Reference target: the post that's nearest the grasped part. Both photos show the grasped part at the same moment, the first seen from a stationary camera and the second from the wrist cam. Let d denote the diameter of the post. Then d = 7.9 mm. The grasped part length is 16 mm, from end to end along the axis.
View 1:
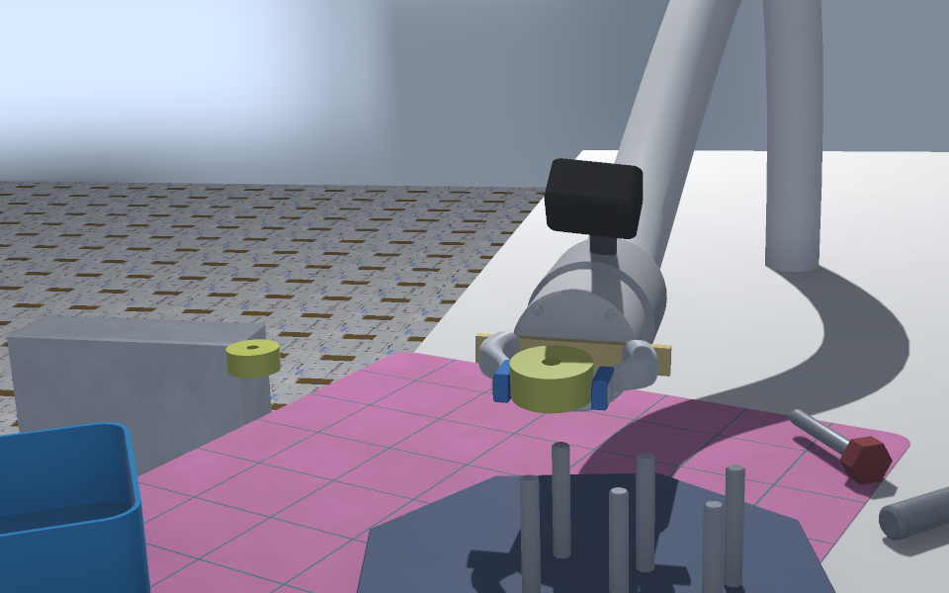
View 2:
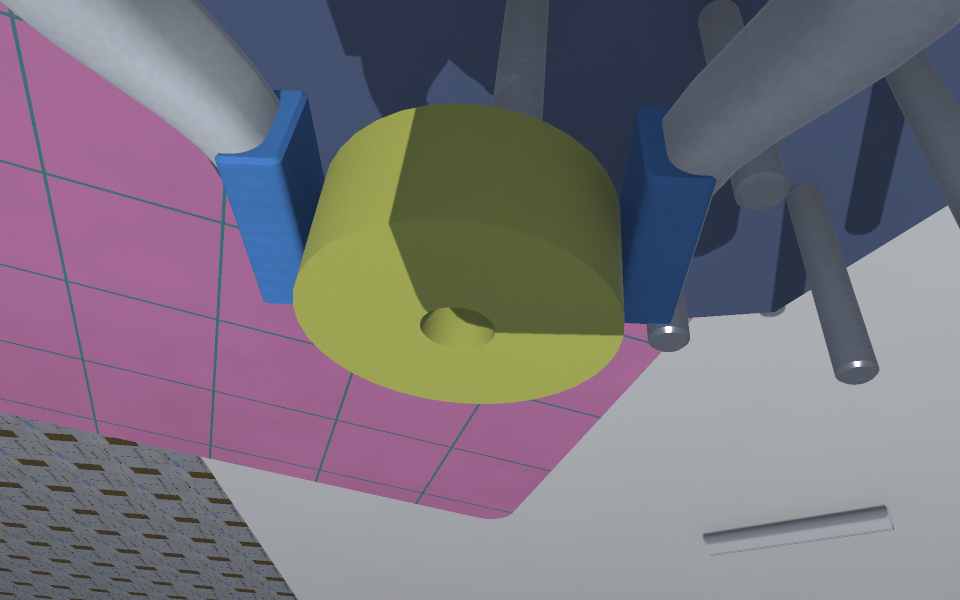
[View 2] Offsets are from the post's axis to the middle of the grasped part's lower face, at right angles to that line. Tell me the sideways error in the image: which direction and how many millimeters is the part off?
Left, 4.6 mm
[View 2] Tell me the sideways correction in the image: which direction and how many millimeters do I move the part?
Right, 4.6 mm
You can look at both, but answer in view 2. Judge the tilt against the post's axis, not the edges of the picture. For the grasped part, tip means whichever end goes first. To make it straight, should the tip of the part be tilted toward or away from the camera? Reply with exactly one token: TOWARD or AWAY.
AWAY
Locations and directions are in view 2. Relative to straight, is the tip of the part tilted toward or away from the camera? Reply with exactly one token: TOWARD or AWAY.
TOWARD
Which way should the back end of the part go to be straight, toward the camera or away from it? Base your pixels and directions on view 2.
Toward the camera, by 5.1°.
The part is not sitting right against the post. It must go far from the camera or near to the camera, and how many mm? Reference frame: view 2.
Far from the camera, by 4.3 mm.
